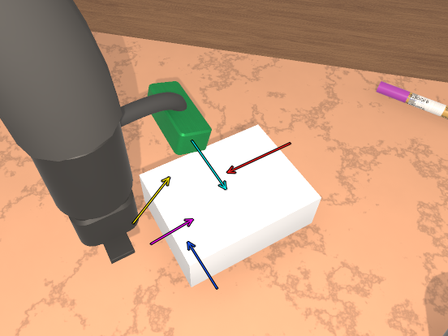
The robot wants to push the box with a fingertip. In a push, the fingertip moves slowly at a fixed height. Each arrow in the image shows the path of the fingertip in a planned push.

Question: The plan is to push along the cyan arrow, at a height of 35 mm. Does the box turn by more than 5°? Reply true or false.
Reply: false
